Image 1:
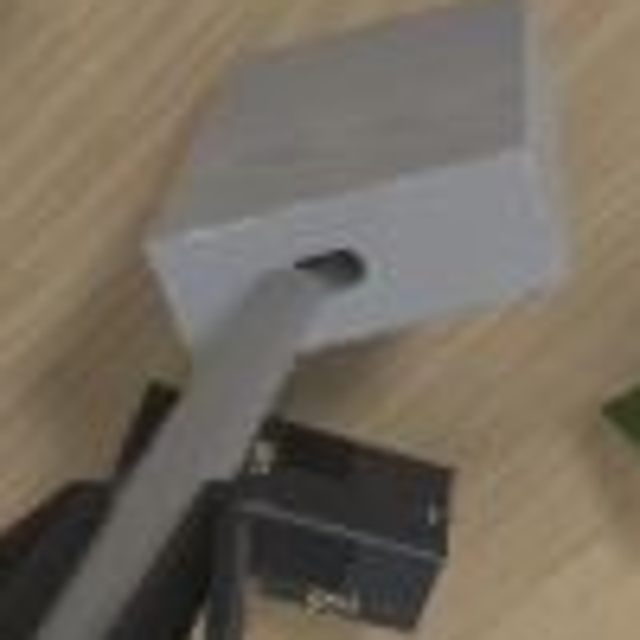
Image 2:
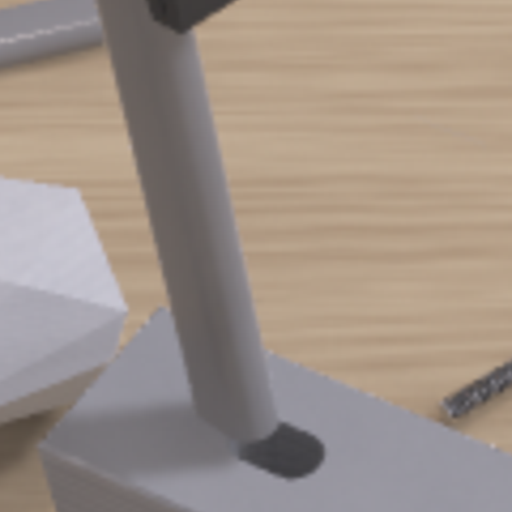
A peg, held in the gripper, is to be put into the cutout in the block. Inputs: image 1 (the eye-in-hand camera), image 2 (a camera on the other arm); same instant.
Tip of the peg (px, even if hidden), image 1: x=291, y=286
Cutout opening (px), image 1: x=326, y=273
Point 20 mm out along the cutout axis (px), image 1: x=304, y=365
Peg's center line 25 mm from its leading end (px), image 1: x=229, y=396
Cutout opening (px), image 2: x=276, y=447
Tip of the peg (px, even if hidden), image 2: x=237, y=418
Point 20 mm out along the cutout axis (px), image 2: x=245, y=293
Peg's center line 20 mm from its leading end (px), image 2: x=197, y=244
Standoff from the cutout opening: 1 mm
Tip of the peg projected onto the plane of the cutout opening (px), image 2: x=240, y=429
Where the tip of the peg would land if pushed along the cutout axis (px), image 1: x=293, y=280
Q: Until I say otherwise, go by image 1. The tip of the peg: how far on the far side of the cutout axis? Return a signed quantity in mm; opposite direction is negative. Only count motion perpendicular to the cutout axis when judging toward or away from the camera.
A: 2
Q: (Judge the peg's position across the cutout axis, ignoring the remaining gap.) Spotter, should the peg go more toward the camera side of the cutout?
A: Yes
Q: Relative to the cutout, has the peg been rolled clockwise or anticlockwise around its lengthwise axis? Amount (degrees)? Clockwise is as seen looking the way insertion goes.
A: Clockwise, 13°
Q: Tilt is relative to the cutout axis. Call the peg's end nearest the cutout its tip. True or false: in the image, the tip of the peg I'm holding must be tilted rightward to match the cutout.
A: False
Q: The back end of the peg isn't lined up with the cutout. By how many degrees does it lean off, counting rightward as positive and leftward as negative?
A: -7°
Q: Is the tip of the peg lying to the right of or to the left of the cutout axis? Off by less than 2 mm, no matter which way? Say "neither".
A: Left
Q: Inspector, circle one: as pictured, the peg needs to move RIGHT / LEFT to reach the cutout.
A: Right
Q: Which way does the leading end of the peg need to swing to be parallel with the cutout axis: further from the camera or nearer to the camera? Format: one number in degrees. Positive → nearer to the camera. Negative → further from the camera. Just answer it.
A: 1
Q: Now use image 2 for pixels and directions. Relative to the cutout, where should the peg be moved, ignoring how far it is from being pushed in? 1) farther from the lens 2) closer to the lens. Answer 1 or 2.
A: 2
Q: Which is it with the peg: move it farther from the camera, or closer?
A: Move it closer to the camera, 3 mm.
